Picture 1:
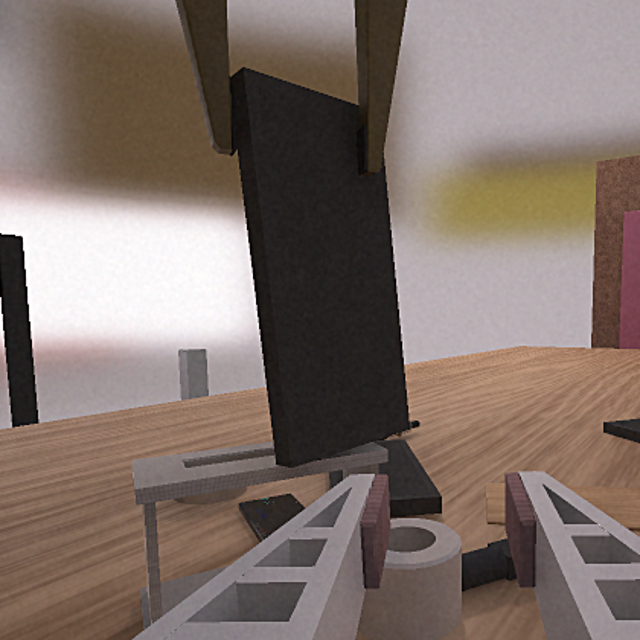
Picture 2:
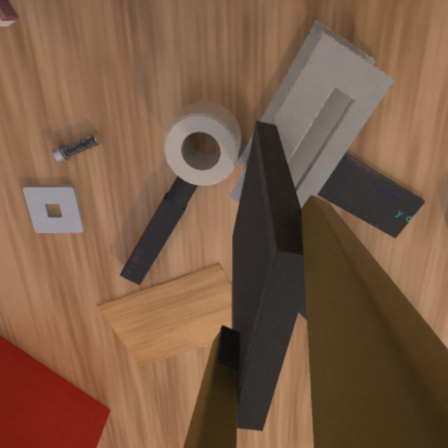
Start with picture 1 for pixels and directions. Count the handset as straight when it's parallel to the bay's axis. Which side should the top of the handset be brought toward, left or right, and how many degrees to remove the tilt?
Right, 5°

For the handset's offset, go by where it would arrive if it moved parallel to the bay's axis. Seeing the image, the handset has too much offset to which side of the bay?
The right

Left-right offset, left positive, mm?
-27.8 mm
